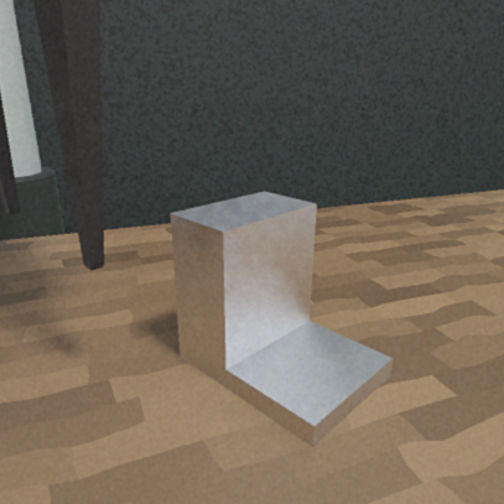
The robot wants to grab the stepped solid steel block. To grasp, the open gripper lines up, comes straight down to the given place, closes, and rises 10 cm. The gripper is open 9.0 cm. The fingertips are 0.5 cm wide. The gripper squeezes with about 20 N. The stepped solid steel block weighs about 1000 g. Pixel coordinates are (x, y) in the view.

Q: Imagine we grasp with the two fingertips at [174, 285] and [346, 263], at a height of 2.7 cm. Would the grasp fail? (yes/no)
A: yes
